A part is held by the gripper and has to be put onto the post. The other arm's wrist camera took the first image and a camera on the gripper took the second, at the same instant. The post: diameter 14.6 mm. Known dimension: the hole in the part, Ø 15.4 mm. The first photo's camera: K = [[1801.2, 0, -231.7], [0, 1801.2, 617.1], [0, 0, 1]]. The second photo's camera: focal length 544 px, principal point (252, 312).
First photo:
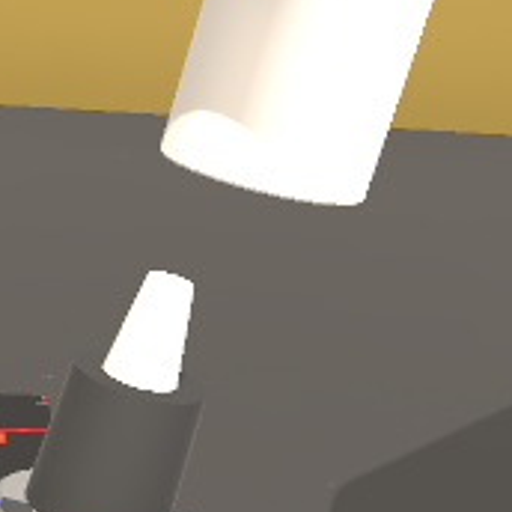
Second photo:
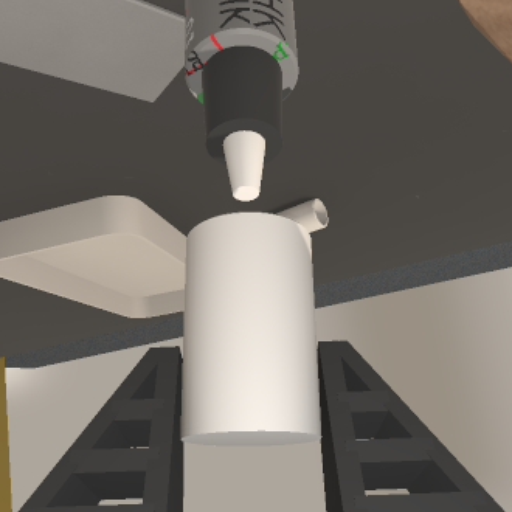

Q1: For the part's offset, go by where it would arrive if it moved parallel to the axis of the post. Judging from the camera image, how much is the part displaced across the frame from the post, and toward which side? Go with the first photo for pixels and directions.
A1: 5 mm toward the right
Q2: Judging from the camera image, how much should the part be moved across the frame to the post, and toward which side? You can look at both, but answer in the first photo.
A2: 5 mm toward the left
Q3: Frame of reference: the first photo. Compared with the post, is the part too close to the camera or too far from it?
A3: Too close
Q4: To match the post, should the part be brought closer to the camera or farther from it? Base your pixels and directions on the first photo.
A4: Farther
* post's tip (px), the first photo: (171, 280)
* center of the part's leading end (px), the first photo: (260, 175)
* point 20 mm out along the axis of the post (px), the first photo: (241, 64)
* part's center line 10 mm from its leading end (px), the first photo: (296, 61)
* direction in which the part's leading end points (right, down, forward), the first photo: [-0.20, 0.88, 0.43]
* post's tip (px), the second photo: (246, 193)
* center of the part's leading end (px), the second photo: (248, 241)
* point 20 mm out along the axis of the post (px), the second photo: (250, 307)
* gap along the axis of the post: 12 mm
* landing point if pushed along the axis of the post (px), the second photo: (246, 175)
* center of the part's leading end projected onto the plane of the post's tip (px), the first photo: (218, 299)
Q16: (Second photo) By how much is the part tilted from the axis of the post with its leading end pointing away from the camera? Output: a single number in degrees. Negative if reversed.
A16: -2
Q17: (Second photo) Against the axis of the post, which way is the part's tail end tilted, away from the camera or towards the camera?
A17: away
